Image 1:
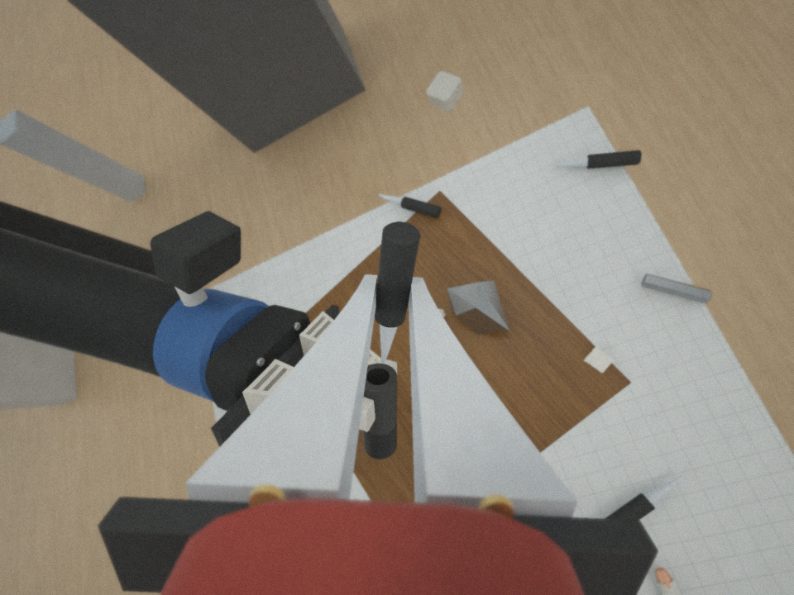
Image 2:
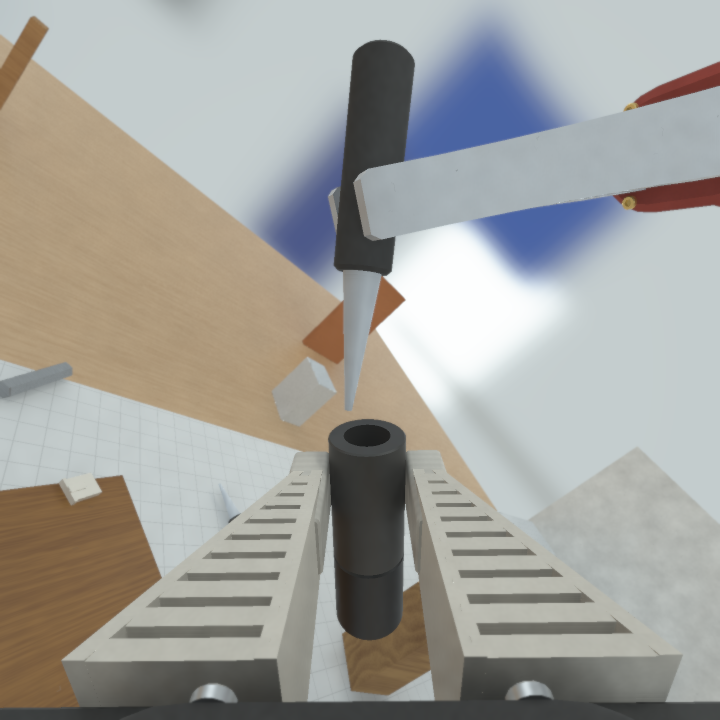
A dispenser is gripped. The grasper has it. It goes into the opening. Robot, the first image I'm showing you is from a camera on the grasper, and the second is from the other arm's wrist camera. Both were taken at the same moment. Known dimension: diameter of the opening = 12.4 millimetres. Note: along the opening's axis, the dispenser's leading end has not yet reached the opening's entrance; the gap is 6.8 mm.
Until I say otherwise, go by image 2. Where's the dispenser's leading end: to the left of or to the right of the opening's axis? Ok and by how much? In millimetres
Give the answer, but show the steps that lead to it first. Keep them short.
Tip at [348, 409], opening at [367, 435]
Gap along the axis ≈ 6.8 mm
Pushed straight in, it lands at [349, 433]
Its miss has a component of 18.0 px left
Scale that way ≈ 3.77 px/mm
Offset = 18.0 / 3.77 = 4.8 mm
So: 4.8 mm left

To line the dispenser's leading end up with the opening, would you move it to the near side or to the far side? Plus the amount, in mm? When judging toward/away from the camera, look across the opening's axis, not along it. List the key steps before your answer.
Image 2: tip at [348, 409], opening at [367, 435]
Image 1: tip at [383, 361], opening at [378, 376]
Let g be the gap along the axis, d the offset away from image 2's camera, and s the offset to the right in image 2
s ≈ -4.8 mm
In image 2 it looks 6.5 mm out along the axis: 0.89 g + 0.46 d + 0.01 s = 6.5
In image 1 it looks 3.2 mm across the axis (right is positive): 0.9 d - 0.43 s = 3.2
Solving: g = 6.7 mm, d = 1.3 mm
So: 1.3 mm to the near side

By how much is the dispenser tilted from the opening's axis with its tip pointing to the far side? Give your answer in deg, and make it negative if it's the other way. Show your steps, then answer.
If it were straight, the dispenser would be seen about 66° from end-on
It's seen about 75° from end-on
Its rear end leans 75 - 66 = 9° to the far side, so its tip points to the near side
So: -9
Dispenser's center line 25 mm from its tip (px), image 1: [387, 331]
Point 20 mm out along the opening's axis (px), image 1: [377, 348]
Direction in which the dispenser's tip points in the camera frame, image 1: [-0.11, 0.71, 0.70]
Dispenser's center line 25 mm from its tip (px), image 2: [358, 314]
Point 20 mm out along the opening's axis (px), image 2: [366, 362]
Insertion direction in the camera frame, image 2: [0.02, 0.95, 0.30]
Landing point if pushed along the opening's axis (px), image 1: [383, 370]

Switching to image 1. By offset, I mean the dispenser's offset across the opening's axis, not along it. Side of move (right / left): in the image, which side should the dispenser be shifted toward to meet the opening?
Left
